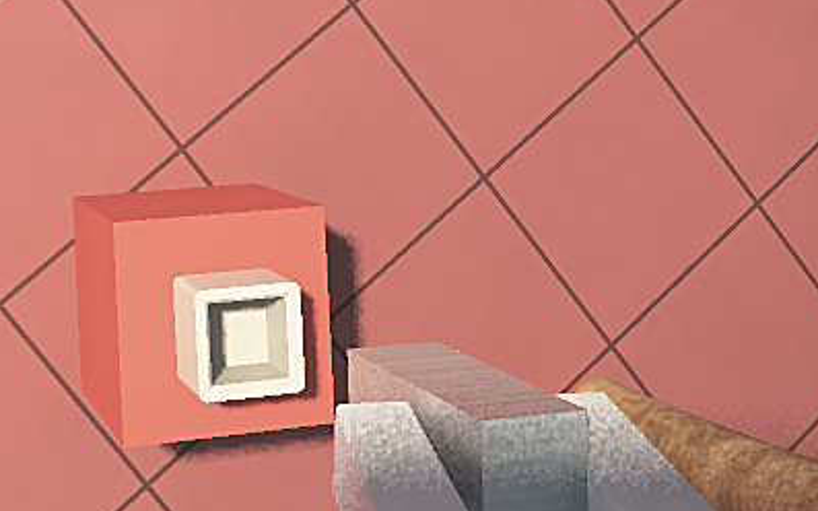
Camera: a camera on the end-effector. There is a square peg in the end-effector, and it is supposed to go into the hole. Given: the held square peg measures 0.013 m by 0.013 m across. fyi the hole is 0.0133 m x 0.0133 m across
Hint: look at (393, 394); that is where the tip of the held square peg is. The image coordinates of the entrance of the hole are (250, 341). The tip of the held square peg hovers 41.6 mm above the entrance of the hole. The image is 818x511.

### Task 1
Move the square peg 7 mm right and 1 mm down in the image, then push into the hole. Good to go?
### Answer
No. That move goes the wrong way. Move the square peg 7 mm left and 1 mm down in the image. Then slide it straight in.
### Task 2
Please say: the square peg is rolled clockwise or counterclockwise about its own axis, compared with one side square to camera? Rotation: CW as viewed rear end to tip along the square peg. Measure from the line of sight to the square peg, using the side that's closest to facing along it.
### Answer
Counterclockwise
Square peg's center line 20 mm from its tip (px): (465, 435)
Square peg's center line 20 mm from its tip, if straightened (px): (461, 436)
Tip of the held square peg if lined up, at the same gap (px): (344, 408)
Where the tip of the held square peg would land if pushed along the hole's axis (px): (291, 330)
